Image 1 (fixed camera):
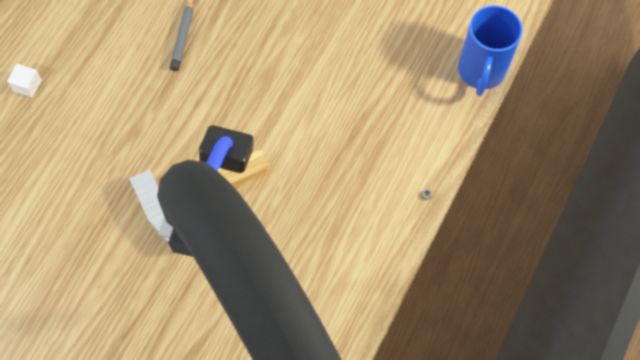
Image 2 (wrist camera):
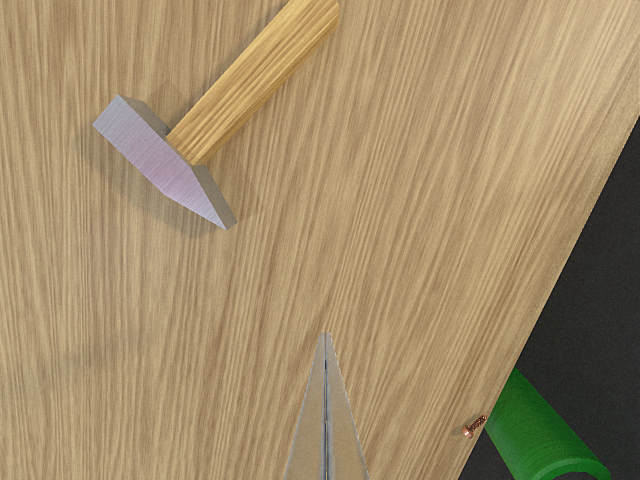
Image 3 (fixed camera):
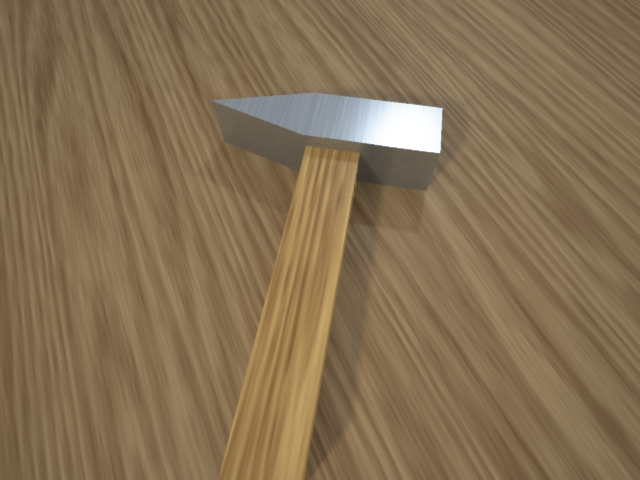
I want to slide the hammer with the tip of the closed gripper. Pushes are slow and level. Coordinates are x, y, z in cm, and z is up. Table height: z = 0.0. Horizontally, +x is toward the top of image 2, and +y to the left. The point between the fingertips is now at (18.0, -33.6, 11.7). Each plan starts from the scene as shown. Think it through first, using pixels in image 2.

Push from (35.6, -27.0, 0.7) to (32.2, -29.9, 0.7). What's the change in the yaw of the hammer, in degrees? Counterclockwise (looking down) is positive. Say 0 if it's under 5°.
Center of mass: (173, 155)
Path: (233, 32) to (275, 84)
Looking along the push, its line passes 9.4 cm left of the center of mass.
Pushing on the left turns it clockwise.
Answer: -17

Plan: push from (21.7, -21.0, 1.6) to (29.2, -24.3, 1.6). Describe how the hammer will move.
Center of mass: (173, 155)
Path: (171, 224) to (201, 126)
Looking along the push, its line passes 1.4 cm right of the center of mass.
Pushing on the right turns it counterclockwise.
Answer: It slides, and turns counterclockwise by about 55° (seen from above).

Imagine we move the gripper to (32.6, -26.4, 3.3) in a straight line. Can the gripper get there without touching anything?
Path of the gripper's tip: (325, 337) to (216, 69)
Height above the table: 11.7 cm to 3.3 cm
Nothing is in the way.
Answer: Yes.
